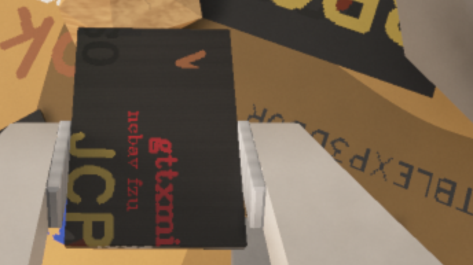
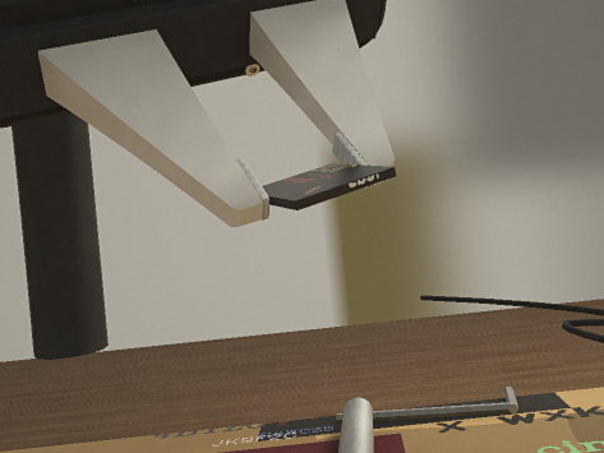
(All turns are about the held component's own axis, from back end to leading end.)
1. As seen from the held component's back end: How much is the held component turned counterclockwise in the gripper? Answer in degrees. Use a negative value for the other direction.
-2
